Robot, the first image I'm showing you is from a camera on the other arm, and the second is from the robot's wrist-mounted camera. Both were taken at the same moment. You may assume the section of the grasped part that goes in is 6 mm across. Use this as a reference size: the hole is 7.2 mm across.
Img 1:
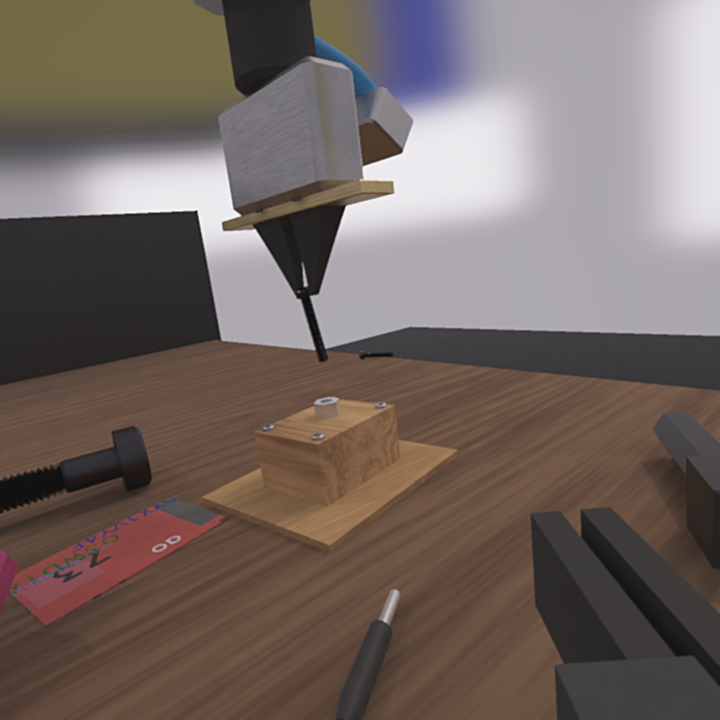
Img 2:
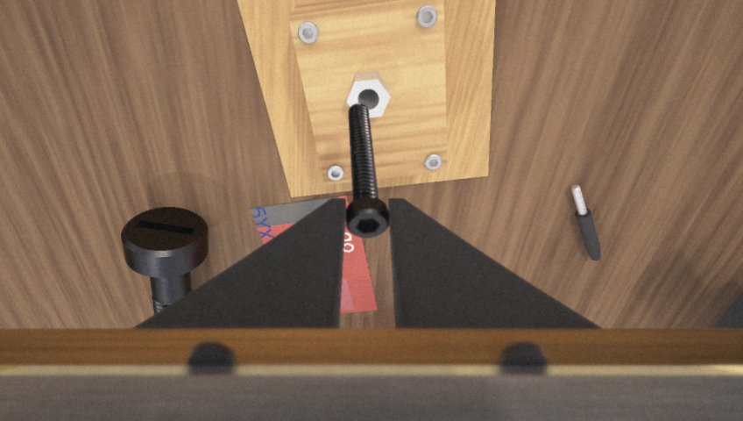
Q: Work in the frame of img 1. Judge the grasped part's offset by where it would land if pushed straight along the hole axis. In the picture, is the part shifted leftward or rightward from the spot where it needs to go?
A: It's shifted rightward.

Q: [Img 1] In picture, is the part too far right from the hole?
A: Yes

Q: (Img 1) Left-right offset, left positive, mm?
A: -1.8 mm

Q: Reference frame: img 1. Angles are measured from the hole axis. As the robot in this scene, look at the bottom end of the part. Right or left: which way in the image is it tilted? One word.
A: right

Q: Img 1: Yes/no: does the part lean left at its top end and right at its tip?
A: yes

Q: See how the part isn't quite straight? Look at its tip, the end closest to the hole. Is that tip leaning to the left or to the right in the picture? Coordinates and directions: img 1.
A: Right

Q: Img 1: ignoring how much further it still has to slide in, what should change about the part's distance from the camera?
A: make it closer

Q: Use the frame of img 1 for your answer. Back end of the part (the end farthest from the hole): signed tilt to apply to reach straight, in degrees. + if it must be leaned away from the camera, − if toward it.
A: 10°
